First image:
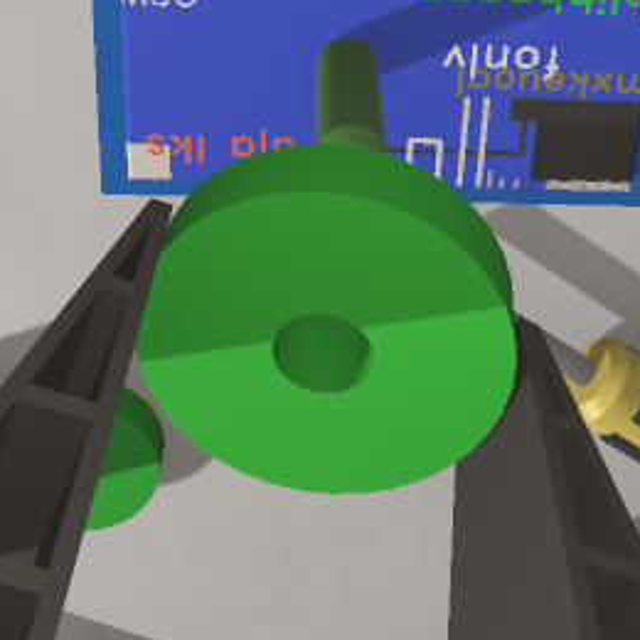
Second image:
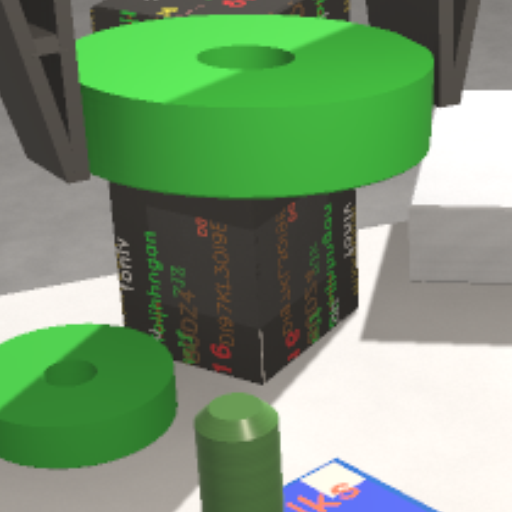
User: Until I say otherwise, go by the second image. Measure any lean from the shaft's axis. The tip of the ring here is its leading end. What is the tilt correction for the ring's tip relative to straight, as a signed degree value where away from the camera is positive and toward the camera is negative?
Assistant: +7°
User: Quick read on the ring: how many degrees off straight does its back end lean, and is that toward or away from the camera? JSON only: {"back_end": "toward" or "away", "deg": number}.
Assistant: {"back_end": "away", "deg": 7}
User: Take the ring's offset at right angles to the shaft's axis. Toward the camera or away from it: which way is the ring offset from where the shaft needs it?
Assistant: Away
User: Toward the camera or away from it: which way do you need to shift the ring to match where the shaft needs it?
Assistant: Toward
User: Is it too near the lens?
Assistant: No
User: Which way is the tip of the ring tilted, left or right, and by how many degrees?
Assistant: Left, 4 degrees
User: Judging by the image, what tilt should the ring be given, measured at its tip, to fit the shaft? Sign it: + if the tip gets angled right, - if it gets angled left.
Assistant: 4°
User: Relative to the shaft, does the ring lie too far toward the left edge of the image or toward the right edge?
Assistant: It lies too far toward the right edge.
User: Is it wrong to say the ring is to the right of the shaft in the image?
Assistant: No
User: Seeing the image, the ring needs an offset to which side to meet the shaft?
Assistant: The left
